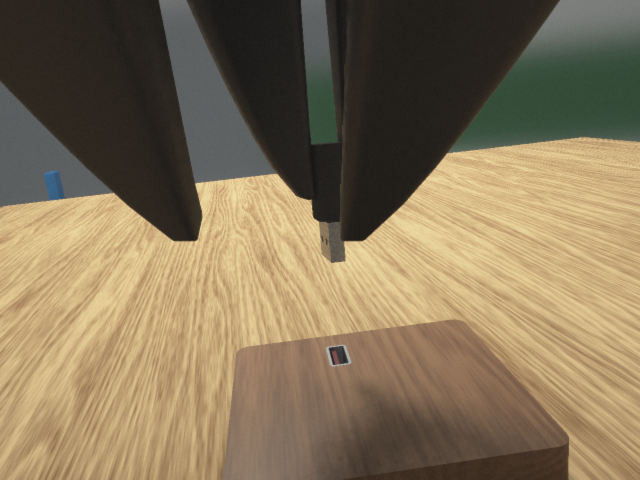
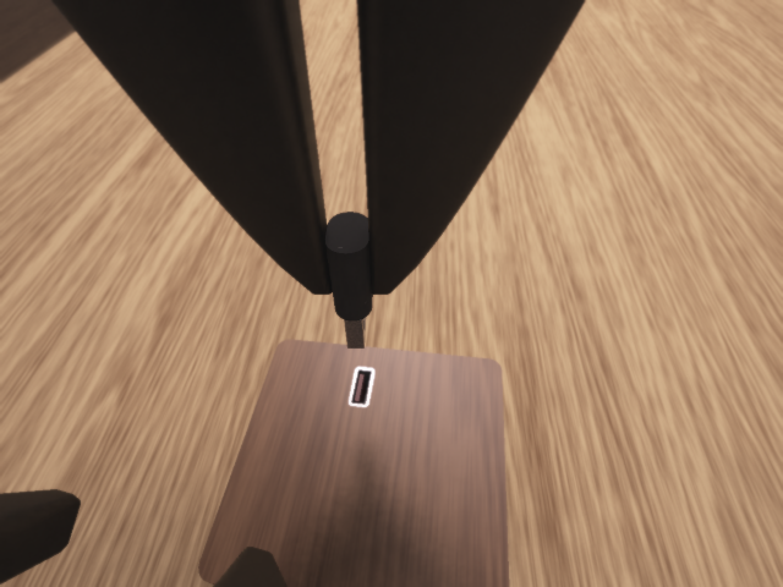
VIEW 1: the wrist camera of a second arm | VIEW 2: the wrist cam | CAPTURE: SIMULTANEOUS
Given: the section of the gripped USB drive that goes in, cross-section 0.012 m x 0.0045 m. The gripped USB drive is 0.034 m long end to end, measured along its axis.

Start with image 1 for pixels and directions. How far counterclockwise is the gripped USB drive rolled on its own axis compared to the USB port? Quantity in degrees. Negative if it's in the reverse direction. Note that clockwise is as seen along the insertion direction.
8
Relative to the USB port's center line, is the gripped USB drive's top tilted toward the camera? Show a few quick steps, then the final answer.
If it were straight, the gripped USB drive would be seen about 74° from end-on
It's seen about 77° from end-on
Its top leans 77 - 74 = 3° away from the camera, so its tip points toward the camera
=> no
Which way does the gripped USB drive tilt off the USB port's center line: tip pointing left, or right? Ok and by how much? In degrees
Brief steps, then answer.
Tip at (333, 258)
30 mm back along its center line: (325, 156)
If it were straight, that would be at (323, 157)
The difference has a component of 1.6 px right
At about 3.5 px/mm, that's 1.6 / 3.5 = 0.5 mm
Its top leans asin(0.5 / 30) = 1° that way, so its tip points left
=> 1° left
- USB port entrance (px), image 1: (338, 355)
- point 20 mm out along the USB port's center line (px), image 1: (332, 295)
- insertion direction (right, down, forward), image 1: [0.10, 0.96, 0.25]
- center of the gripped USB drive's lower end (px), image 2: (357, 330)
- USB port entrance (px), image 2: (361, 386)
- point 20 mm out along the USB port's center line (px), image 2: (356, 353)
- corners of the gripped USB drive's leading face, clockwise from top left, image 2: (350, 313), (366, 313), (364, 349), (347, 349)
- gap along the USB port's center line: 31.7 mm
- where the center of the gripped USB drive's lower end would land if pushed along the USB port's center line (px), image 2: (365, 387)
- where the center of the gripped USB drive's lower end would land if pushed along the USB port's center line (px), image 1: (342, 354)
